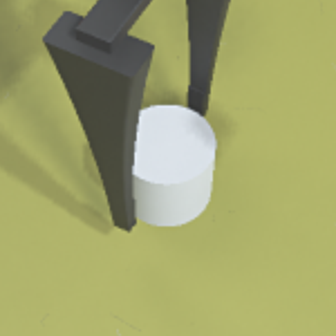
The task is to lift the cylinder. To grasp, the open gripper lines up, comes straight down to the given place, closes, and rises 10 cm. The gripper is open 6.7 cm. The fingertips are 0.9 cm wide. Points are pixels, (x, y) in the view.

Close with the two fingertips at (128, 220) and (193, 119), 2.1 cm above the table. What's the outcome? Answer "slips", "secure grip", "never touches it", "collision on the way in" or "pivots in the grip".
secure grip
